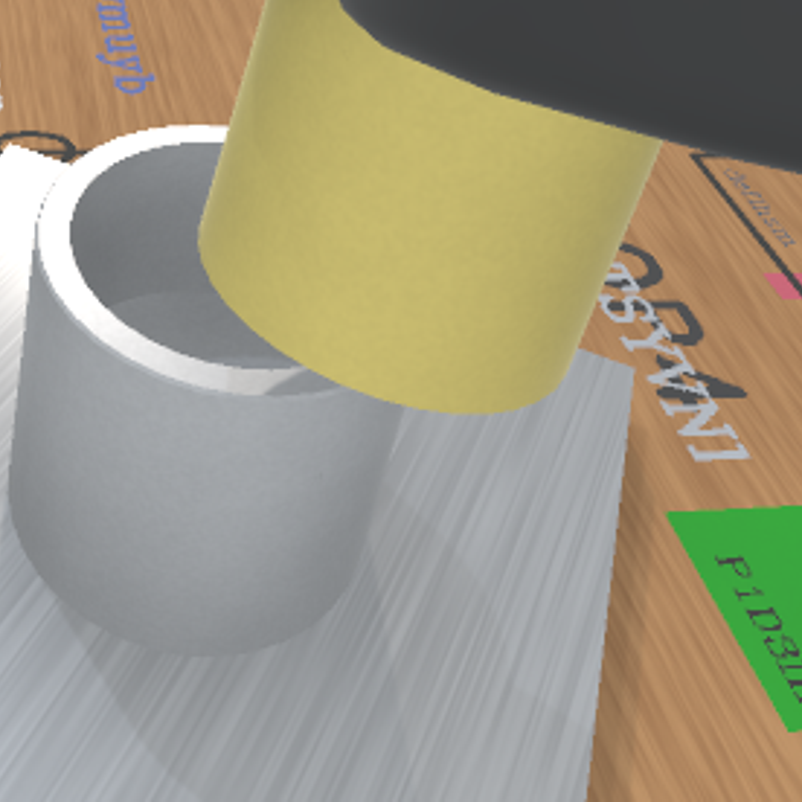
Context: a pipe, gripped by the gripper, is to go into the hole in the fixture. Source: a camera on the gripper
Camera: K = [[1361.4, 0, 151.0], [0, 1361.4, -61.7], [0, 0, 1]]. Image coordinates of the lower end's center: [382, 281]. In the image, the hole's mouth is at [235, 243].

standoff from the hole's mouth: 11.9 mm
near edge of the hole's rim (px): [200, 360]
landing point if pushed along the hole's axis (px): [359, 368]
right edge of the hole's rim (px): [400, 287]
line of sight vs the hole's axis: 50°
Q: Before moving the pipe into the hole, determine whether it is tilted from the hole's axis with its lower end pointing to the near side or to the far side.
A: near side
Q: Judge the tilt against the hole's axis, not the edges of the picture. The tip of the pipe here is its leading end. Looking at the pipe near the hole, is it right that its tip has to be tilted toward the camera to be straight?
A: No
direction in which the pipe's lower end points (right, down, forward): [-0.23, 0.91, 0.33]
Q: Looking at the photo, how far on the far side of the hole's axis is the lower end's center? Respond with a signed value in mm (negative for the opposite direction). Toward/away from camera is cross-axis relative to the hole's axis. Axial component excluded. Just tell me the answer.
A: -14.2
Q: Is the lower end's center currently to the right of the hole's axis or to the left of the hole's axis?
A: right
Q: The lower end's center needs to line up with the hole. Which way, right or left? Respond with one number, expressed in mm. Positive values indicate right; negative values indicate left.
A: -16.1
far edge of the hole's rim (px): [264, 149]
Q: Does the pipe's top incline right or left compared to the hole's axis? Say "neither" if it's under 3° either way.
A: right
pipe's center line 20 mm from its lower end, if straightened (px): [425, 119]
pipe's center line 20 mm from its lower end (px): [443, 107]
